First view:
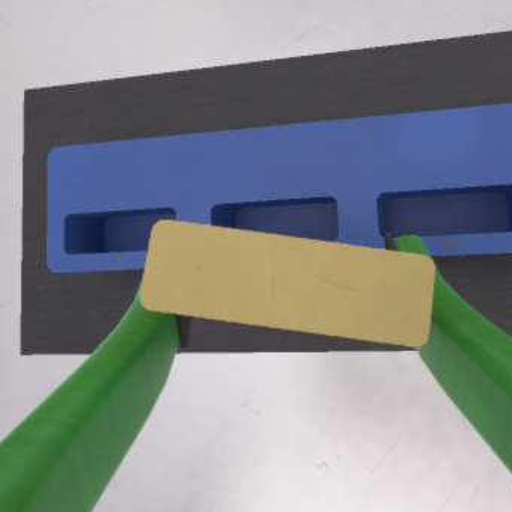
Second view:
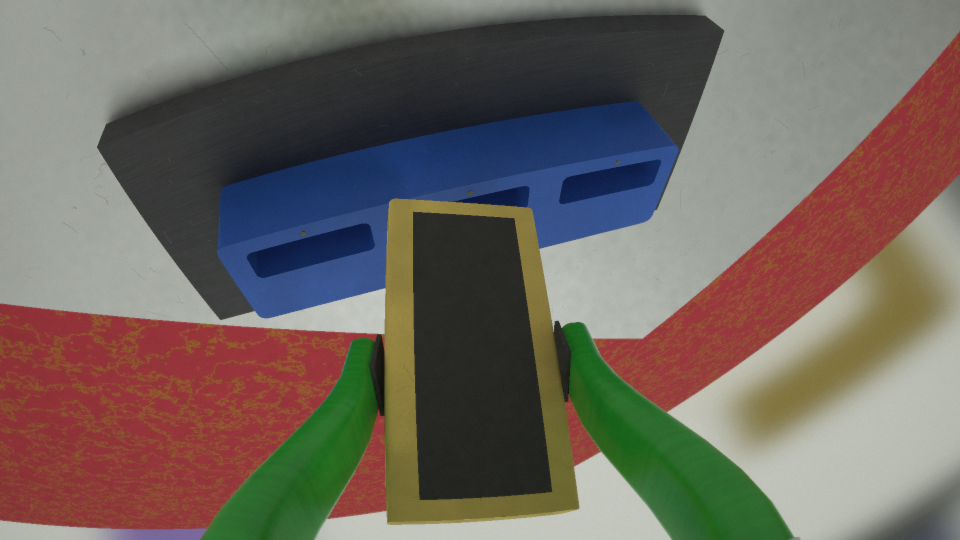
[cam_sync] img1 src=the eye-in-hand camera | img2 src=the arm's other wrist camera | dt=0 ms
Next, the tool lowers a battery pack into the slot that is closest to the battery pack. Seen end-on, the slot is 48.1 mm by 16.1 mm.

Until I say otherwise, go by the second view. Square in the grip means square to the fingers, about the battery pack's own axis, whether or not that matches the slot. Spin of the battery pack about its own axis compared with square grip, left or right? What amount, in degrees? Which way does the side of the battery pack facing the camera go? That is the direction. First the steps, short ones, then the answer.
Across its tip, its midline runs from [388, 213] to [527, 221]
Square in the fingers, that would run from [389, 222] to [530, 212]
So it's rolled about 12° right
=> Right, 12°
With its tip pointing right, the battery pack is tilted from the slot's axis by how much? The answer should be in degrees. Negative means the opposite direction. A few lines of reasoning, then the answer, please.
Tip at [459, 217]
50 mm back along its center line: [470, 360]
If it were straight, that would be at [512, 350]
The difference has a component of 42.9 px left
At about 3.66 px/mm, that's 42.9 / 3.66 = 11.7 mm
Its tail end leans asin(11.7 / 50) = 14° that way, so its tip points right
=> +14
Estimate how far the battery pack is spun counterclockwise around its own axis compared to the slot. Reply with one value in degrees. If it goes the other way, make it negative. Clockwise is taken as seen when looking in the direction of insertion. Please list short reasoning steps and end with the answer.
Across its tip, its midline runs from [388, 213] to [527, 221]
Matched to the slot, that would run from [388, 221] to [530, 213]
So it's rolled about 10° clockwise
=> -10
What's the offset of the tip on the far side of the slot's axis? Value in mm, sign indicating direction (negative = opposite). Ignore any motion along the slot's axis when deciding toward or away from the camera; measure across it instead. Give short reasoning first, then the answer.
The second view: tip at [459, 217], slot at [470, 212]
The first view: tip at [288, 277], slot at [273, 222]
Let g be the gap along the axis, d the offset away from the second view's camera, and s the offset to the right in the second view
s ≈ -4.1 mm
In the second view it looks 0.2 mm out along the axis: 0.77 g + 0.64 d + 0.01 s = 0.2
In the first view it looks 17.2 mm across the axis (down is positive): -0.91 d + 0.42 s = 17.2
Solving: g = 17.6 mm, d = -20.8 mm
=> -20.8
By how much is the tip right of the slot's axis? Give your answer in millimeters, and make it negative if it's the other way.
-4.1
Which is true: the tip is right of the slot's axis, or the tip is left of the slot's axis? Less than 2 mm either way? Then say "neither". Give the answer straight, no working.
Left
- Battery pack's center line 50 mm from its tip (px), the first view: [288, 279]
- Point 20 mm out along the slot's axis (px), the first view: [257, 220]
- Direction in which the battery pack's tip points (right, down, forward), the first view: [-0.02, 0.17, 0.99]
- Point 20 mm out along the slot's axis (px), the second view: [486, 251]
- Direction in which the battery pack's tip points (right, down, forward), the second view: [-0.08, -0.84, 0.53]
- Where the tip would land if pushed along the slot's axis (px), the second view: [445, 181]
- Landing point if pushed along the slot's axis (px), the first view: [299, 274]
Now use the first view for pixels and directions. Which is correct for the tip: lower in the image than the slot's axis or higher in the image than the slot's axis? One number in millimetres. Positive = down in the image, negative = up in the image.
+18.7
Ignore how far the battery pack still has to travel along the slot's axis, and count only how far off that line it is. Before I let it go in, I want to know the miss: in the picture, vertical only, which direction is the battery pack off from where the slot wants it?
Down
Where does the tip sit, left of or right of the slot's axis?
Right
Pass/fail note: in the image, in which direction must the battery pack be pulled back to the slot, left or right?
Left
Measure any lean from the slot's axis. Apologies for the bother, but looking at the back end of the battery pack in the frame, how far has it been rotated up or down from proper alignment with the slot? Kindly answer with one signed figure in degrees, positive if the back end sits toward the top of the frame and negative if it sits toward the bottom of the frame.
+3°
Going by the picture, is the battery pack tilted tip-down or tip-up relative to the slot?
tip-down
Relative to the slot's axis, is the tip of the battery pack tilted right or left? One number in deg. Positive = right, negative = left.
-13
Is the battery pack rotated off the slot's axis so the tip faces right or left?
Left
